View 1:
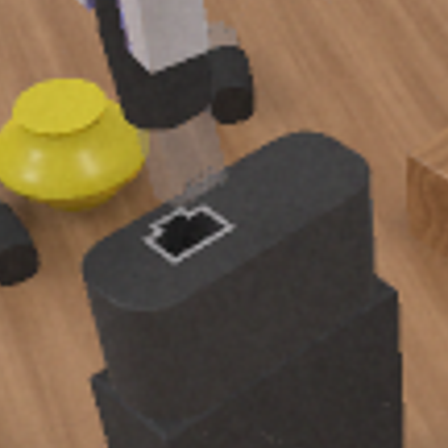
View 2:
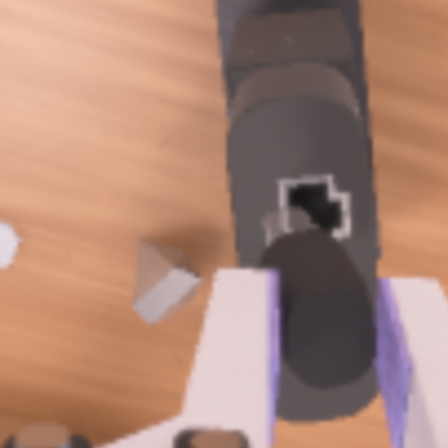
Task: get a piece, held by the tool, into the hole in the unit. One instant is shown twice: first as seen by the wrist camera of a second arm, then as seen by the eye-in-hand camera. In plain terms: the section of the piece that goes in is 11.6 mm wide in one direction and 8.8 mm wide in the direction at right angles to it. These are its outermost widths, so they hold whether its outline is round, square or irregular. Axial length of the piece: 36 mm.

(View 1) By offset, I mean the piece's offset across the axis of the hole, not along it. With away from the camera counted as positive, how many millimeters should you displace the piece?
3 mm
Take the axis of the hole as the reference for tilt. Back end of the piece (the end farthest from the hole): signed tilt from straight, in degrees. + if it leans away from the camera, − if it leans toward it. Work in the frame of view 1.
8°
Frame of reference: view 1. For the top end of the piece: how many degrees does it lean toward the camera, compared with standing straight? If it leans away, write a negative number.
-8°
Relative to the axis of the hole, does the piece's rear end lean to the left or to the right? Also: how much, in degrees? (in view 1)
5° left
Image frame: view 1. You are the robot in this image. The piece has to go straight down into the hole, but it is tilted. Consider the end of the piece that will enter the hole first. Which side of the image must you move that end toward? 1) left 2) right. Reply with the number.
1
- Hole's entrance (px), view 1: [188, 233]
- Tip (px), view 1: [192, 189]
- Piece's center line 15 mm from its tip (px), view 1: [170, 108]
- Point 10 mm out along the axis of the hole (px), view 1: [180, 187]
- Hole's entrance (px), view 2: [309, 217]
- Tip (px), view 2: [287, 244]
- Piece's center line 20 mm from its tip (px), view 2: [310, 291]
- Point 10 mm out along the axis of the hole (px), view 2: [310, 238]
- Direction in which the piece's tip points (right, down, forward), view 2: [-0.26, -0.20, 0.94]
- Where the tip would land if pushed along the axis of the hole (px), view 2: [287, 220]
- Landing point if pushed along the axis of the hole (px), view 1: [201, 243]
